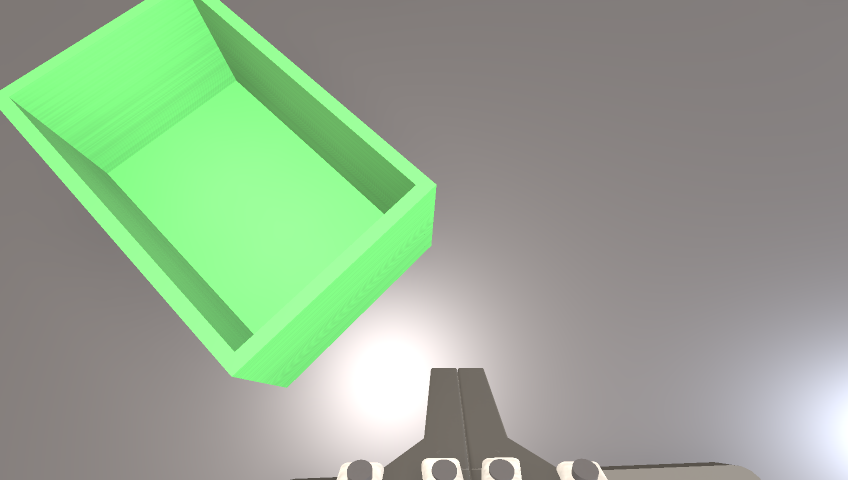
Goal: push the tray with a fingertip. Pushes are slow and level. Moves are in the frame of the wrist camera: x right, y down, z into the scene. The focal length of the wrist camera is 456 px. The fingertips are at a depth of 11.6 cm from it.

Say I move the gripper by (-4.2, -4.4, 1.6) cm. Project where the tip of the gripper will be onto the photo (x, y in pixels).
(307, 223)

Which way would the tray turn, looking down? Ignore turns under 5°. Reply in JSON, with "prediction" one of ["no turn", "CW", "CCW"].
{"prediction": "no turn"}
